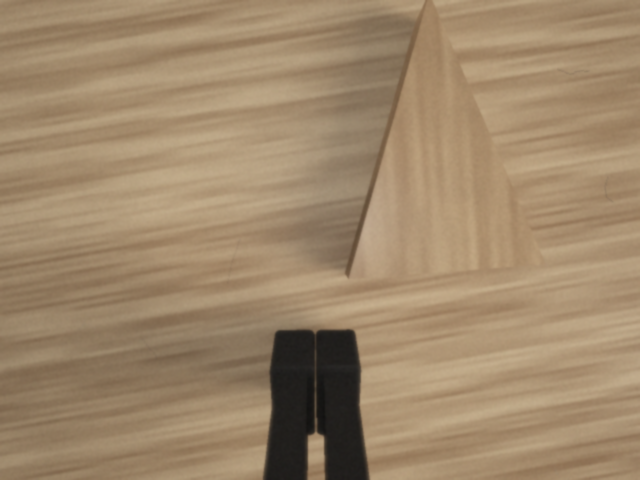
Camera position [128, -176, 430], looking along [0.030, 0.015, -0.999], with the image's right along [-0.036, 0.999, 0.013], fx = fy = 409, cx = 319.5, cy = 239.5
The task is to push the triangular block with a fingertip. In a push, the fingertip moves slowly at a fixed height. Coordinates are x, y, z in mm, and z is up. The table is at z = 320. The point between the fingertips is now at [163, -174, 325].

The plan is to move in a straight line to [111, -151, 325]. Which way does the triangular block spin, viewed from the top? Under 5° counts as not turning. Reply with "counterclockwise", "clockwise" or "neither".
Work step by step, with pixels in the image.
The push goes from [315, 362] to [412, 166].
In the image, it goes mostly up.
The center of mass is at [433, 183].
The push's line passes left of the center of mass.
Pushing up, left of the center of mass, turns it clockwise.
Answer: clockwise
